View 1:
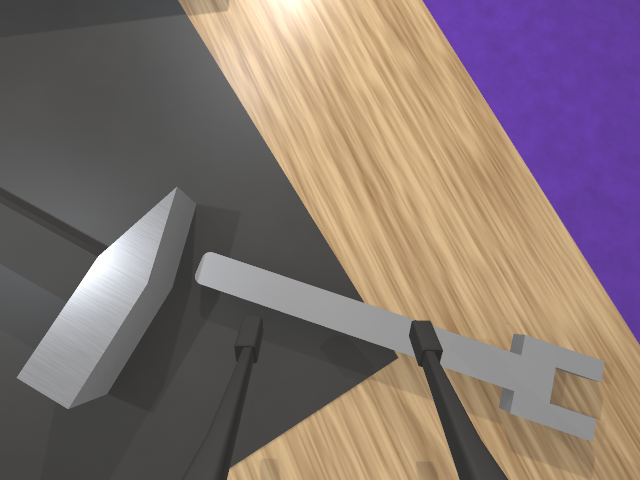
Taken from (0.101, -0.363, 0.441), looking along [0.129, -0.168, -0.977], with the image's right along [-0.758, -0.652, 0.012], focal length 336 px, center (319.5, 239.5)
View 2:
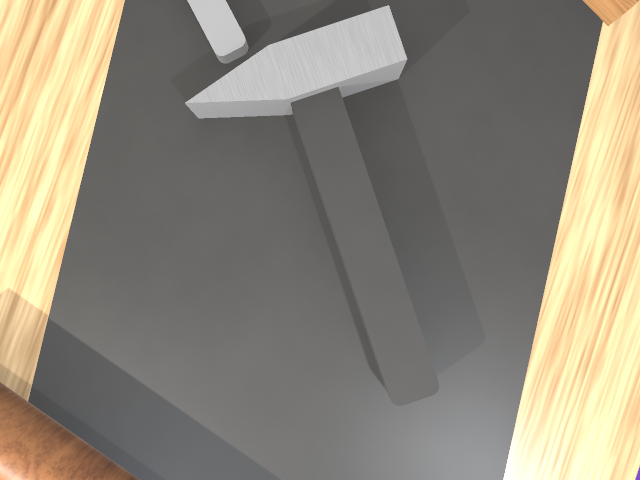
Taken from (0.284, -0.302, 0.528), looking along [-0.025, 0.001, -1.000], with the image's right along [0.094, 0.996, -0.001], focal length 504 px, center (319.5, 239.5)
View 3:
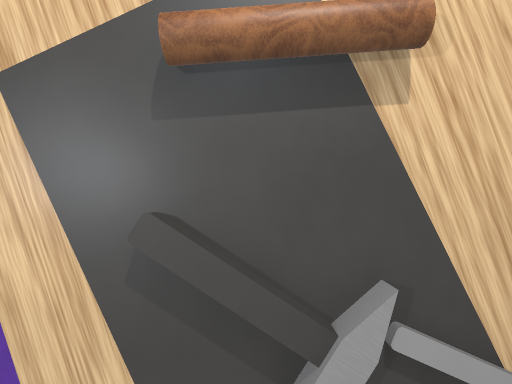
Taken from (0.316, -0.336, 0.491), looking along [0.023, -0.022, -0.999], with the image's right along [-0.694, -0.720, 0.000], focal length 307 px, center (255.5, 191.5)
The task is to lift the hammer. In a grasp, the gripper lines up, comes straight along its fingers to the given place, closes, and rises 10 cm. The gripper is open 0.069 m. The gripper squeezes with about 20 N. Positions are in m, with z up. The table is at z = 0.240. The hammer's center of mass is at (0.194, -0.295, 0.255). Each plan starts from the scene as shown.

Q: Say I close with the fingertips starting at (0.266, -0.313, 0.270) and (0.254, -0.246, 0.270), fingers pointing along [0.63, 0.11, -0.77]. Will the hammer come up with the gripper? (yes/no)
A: no

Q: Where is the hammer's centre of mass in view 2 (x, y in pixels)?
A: (317, 86)

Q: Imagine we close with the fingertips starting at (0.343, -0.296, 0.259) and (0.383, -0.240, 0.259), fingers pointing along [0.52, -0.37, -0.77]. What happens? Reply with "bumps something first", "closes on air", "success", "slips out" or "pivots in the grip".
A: slips out
